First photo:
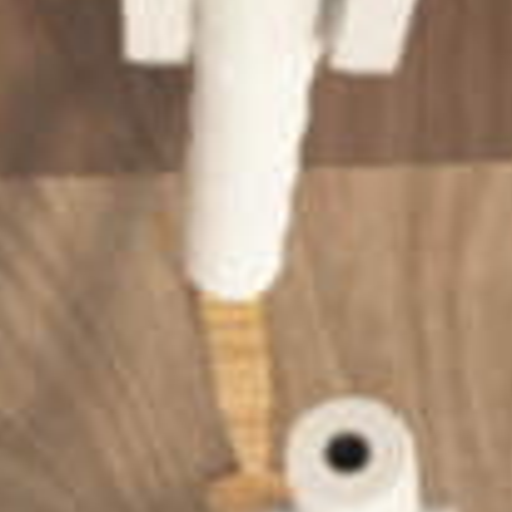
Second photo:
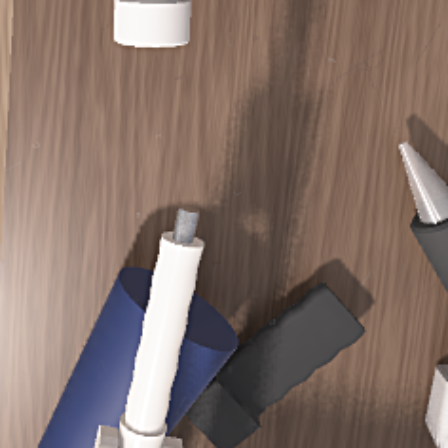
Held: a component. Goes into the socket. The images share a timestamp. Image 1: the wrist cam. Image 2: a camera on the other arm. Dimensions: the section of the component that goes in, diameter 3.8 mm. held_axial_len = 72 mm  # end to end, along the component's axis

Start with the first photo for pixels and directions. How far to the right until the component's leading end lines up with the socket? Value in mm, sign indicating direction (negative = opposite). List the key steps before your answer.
Tip at (228, 280), socket at (347, 453)
Gap along the axis ≈ 29.7 mm
Pushed straight in, it lands at (269, 421)
Its miss has a component of 68.3 px to the left
Scale that way ≈ 10.77 px/mm
Offset = 68.3 / 10.77 = 6.3 mm
Answer: 6.3
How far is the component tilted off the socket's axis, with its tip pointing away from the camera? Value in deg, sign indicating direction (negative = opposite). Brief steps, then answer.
If it were straight, the component would be seen about 28° from end-on
It's seen about 22° from end-on
Its tail end leans 28 - 22 = 6° nearer to the camera, so its tip points further from the camera
Answer: 6
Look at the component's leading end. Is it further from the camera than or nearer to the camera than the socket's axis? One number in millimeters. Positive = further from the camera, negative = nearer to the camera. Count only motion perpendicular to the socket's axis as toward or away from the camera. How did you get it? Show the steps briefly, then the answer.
The first photo: tip at (228, 280), socket at (347, 453)
The second photo: tip at (189, 209), socket at (151, 41)
Let g be the gap along the axis, d the offset away from the first photo's camera, and s the offset to the right in the first photo
s ≈ -6.3 mm
In the first photo it looks 15.6 mm out along the axis: 0.38 g + 0.93 d + 0.04 s = 15.6
In the second photo it looks 28.9 mm out along the axis: 0.99 g - 0.14 d - 0.03 s = 28.9
Solving: g = 29.7 mm, d = 4.9 mm
Answer: 4.9
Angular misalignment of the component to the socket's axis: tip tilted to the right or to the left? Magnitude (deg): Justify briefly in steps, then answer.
Tip at (228, 280)
30 mm back along its center line: (247, 109)
If it were straight, that would be at (171, 80)
The difference has a component of 67.9 px to the right
At about 15.05 px/mm, that's 67.9 / 15.05 = 4.5 mm
Its tail end leans asin(4.5 / 30) = 9° that way, so its tip points to the left
Answer: Left, 9°
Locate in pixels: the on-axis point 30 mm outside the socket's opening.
(319, 314)
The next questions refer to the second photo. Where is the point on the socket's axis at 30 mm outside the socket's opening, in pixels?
(147, 217)
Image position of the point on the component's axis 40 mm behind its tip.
(145, 414)
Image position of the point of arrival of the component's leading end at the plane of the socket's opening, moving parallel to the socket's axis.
(195, 39)
